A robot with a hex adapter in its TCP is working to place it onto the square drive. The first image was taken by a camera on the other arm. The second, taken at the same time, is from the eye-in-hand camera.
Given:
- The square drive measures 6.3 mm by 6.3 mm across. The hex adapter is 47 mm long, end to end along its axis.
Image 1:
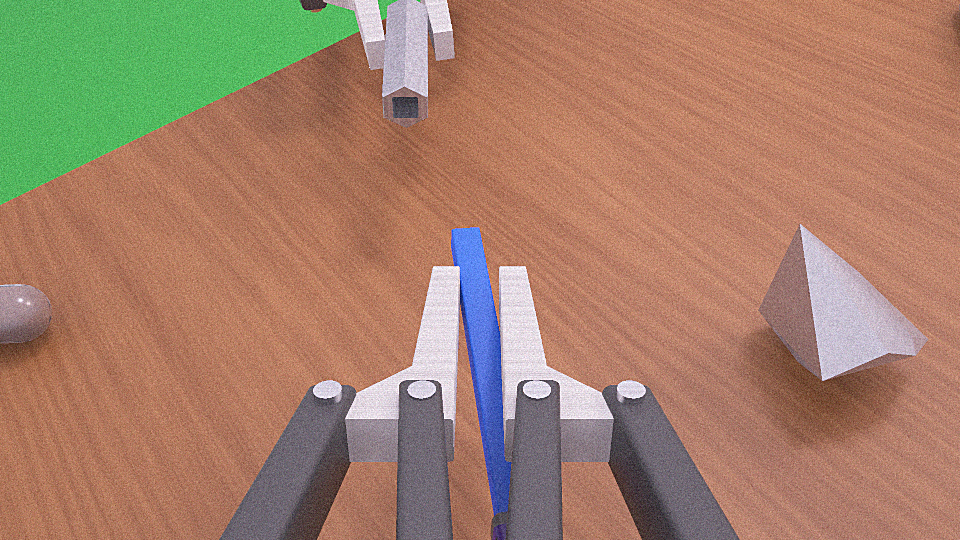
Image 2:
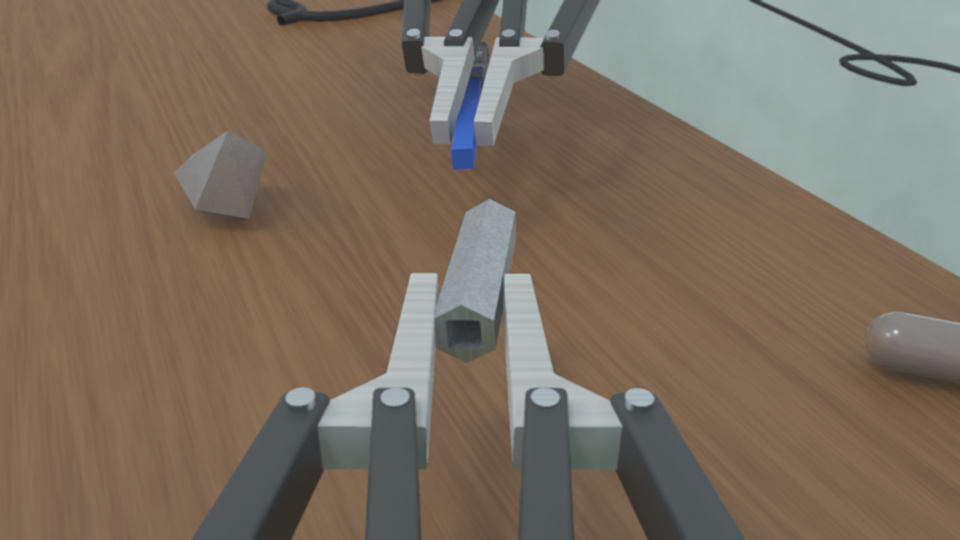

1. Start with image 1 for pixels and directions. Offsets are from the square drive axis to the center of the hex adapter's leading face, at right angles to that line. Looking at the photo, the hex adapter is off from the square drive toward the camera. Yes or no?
Yes
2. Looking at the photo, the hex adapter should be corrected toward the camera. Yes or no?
No
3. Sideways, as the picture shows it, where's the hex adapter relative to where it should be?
Too far left
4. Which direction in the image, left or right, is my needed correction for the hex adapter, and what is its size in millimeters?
Right, 9.6 mm
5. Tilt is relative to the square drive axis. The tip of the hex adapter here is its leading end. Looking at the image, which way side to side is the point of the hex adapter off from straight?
Left
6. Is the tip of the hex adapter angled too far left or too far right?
Too far left
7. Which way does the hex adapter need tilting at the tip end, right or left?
Right
